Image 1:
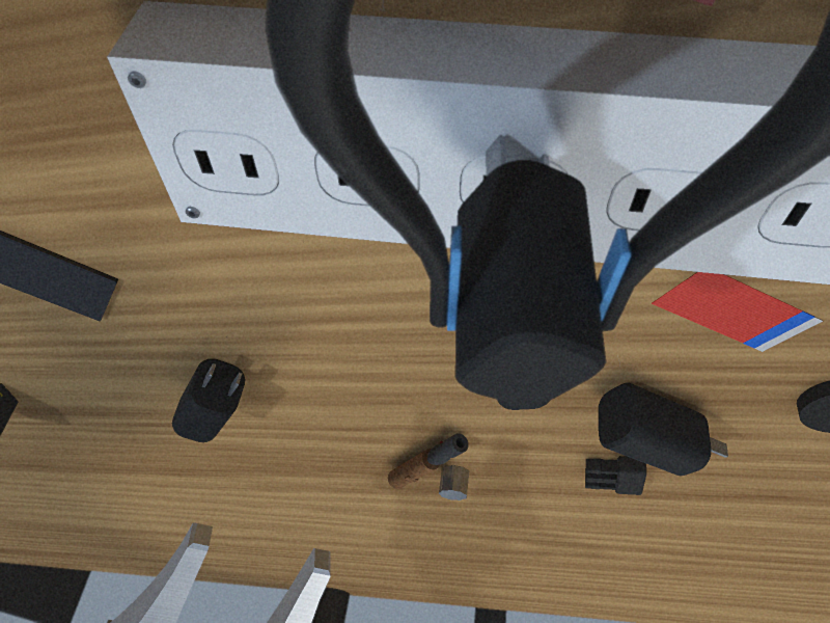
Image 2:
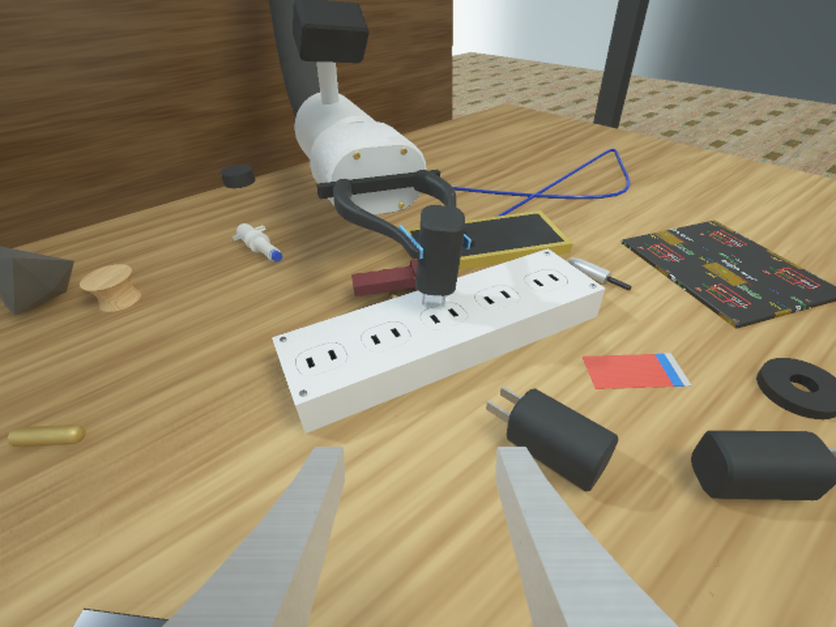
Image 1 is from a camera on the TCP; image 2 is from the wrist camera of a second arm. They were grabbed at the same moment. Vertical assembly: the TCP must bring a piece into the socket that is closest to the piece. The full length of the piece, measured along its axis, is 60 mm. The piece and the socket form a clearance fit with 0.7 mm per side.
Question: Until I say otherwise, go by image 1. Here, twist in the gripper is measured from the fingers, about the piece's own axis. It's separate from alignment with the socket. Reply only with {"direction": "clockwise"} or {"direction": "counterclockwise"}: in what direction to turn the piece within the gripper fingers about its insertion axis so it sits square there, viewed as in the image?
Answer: {"direction": "counterclockwise"}
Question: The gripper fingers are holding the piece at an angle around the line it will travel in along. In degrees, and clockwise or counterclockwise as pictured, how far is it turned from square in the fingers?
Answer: 28.2 degrees, clockwise
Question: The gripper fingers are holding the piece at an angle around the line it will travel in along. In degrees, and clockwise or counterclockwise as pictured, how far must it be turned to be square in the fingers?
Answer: 28.2 degrees, counterclockwise
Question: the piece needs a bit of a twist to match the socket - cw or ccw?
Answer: ccw
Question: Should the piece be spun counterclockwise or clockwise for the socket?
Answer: Counterclockwise
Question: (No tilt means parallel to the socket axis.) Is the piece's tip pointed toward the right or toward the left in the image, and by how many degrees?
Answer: Toward the left, 5.0°
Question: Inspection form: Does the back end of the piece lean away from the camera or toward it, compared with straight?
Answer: The back end leans 3.7° away from the camera.
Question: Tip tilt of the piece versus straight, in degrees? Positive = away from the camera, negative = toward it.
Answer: -3.7°
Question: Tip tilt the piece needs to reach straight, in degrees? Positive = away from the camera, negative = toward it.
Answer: +3.7°
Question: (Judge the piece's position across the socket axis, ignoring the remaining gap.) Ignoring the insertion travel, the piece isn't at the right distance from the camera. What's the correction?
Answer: Move it farther from the camera.
